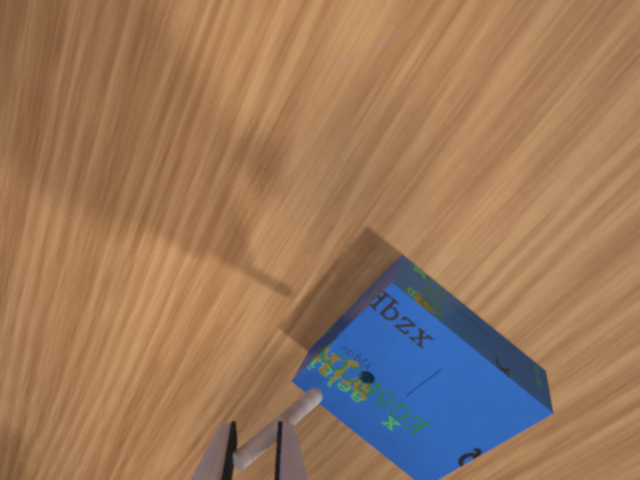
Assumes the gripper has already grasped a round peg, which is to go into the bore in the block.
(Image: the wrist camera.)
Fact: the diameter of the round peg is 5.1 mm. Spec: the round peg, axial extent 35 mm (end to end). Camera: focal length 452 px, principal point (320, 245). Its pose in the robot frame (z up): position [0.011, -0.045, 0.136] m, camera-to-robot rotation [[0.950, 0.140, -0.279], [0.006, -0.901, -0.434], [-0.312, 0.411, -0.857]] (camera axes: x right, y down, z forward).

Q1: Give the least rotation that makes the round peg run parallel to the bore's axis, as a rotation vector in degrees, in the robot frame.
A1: [2, 20, 0]

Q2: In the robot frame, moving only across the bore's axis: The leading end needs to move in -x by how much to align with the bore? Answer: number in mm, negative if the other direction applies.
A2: -12.3

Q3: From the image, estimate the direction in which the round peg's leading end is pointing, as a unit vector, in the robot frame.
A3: [0.35, -0.04, -0.94]

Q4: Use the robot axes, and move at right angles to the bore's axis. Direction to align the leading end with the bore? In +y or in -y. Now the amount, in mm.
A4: -y, 1.8 mm

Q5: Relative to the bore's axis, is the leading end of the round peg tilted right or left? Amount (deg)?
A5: right, 20°

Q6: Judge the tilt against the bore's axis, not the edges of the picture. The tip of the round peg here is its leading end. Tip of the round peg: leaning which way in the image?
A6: Right

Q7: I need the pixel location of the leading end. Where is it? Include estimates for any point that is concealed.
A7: (319, 391)

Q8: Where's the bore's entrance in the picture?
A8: (366, 377)

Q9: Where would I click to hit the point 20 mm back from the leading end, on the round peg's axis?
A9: (275, 429)

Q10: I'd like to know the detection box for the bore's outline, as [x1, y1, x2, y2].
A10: [358, 371, 374, 384]

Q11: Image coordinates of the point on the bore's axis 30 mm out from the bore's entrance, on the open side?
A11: (342, 448)

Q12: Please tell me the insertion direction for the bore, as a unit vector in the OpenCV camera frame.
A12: [0.31, -0.41, 0.86]

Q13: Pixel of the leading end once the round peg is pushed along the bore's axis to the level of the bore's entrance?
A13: (331, 365)

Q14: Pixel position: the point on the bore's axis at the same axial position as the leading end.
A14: (357, 405)
